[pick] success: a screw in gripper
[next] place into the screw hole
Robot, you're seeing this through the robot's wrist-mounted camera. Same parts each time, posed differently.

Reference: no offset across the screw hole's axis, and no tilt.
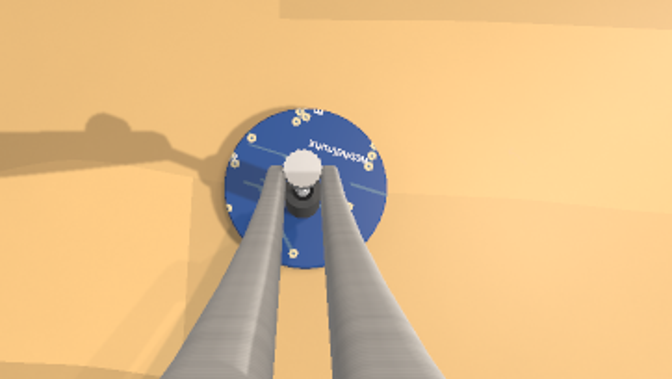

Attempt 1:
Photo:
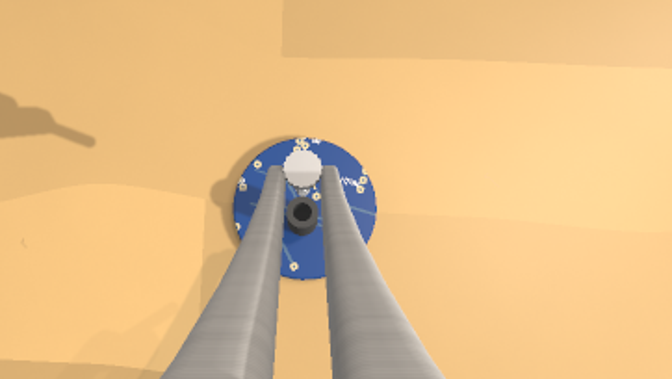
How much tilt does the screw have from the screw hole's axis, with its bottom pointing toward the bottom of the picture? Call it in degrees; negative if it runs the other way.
0
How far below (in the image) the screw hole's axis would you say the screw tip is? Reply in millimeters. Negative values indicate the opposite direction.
0.0
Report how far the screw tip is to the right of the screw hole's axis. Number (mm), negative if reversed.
0.1
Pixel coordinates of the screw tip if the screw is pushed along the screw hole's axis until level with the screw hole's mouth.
(302, 212)
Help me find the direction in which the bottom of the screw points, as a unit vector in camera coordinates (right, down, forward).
[0.00, 0.26, 0.97]

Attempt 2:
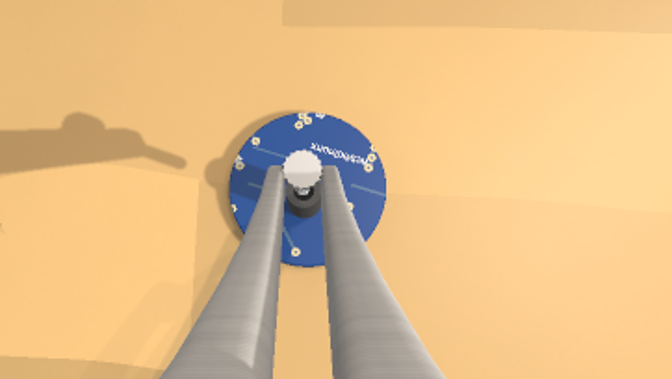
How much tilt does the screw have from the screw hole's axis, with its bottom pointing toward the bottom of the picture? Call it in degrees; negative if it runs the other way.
-2
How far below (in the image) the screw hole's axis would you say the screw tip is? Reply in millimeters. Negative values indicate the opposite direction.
1.1
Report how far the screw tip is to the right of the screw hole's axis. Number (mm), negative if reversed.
-0.1
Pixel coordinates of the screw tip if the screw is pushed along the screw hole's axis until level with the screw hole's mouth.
(303, 195)
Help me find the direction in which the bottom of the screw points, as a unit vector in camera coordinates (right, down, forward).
[0.00, 0.24, 0.97]

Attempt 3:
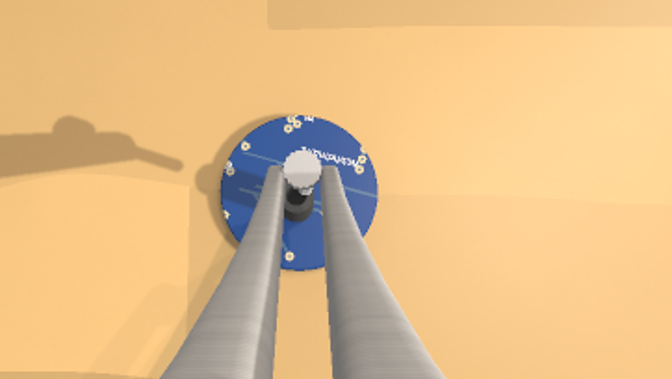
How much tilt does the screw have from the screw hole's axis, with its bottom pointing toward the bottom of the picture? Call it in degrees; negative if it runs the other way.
-1
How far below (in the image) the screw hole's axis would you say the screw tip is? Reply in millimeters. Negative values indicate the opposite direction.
0.1
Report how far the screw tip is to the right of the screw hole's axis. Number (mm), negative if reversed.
1.8
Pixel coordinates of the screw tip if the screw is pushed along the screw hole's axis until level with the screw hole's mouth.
(305, 195)
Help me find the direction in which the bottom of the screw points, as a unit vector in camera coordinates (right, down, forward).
[0.03, 0.25, 0.97]

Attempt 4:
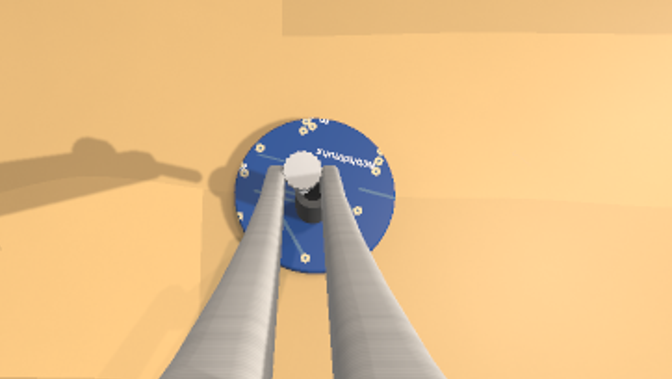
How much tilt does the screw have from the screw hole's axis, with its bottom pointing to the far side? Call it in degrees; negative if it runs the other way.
9
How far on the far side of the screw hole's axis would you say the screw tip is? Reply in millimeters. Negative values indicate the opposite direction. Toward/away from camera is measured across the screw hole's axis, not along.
-0.2
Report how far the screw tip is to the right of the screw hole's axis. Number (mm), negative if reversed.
-2.1
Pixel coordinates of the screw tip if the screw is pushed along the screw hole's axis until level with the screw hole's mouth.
(303, 191)
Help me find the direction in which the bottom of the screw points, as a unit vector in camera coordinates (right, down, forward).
[0.01, 0.21, 0.98]

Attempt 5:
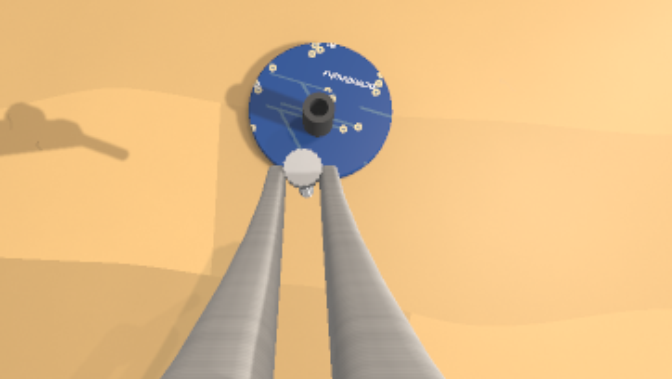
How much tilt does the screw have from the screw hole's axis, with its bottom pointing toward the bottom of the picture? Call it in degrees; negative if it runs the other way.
2
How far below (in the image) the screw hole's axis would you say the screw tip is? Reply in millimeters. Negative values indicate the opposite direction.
24.0
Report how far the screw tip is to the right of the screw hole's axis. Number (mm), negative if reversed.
-3.0
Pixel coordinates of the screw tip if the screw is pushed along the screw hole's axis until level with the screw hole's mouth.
(306, 208)
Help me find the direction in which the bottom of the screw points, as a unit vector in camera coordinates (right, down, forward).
[0.04, 0.29, 0.96]

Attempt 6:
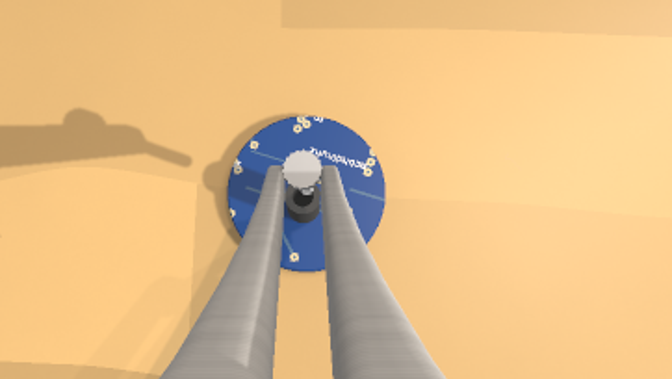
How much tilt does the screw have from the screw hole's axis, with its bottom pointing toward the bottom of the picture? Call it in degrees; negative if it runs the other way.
-1
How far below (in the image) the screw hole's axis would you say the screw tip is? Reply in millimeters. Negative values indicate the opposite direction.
-0.5
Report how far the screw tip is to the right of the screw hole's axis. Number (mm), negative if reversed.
0.9
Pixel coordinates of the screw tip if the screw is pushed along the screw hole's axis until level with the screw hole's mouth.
(307, 194)
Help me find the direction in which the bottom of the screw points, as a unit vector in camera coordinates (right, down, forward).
[0.05, 0.24, 0.97]
